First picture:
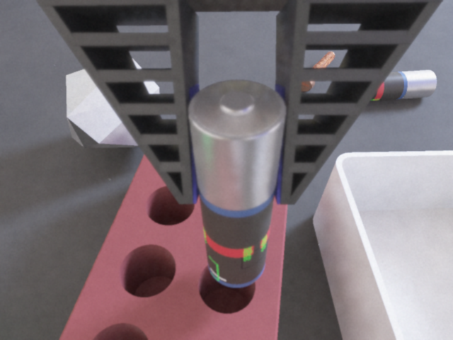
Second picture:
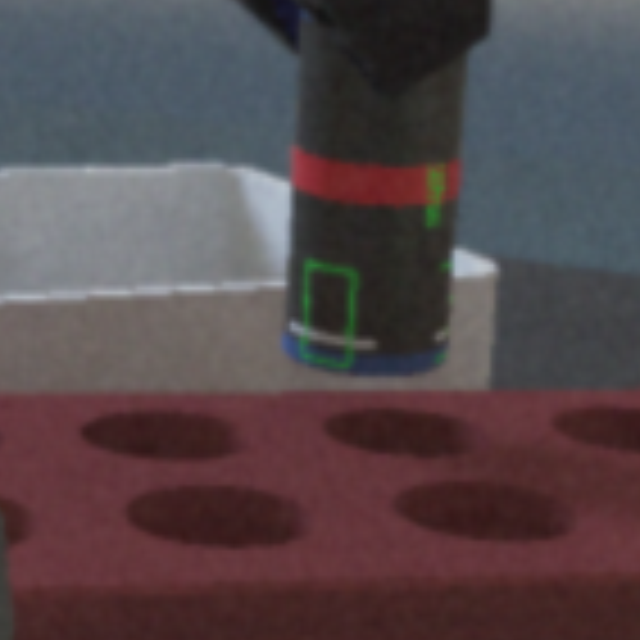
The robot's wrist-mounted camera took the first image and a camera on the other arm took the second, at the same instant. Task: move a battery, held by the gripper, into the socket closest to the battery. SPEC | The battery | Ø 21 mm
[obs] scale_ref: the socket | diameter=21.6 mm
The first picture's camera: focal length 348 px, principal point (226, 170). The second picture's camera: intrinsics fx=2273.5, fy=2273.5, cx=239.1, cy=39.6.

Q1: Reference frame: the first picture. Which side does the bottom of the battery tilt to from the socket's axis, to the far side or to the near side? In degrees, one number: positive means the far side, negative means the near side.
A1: -1
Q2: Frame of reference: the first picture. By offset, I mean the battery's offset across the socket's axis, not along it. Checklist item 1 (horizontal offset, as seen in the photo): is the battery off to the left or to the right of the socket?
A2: Right
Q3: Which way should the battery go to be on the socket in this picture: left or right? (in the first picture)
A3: left
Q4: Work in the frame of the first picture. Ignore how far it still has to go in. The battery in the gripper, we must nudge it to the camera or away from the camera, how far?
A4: To the camera, 5.4 mm.
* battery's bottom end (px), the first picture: (236, 260)
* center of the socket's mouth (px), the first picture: (226, 284)
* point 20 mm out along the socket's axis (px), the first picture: (228, 260)
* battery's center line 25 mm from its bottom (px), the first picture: (236, 222)
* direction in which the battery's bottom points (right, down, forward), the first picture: [0.02, 0.67, 0.74]
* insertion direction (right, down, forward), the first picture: [-0.03, 0.65, 0.76]
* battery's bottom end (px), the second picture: (364, 353)
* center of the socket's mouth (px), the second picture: (406, 432)
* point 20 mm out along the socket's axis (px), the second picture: (416, 277)
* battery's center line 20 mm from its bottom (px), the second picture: (374, 199)
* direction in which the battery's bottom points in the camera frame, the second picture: [-0.05, 0.98, 0.17]
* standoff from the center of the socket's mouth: 9.7 mm
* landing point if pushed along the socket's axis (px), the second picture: (359, 427)
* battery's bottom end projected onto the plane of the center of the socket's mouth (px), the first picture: (235, 271)
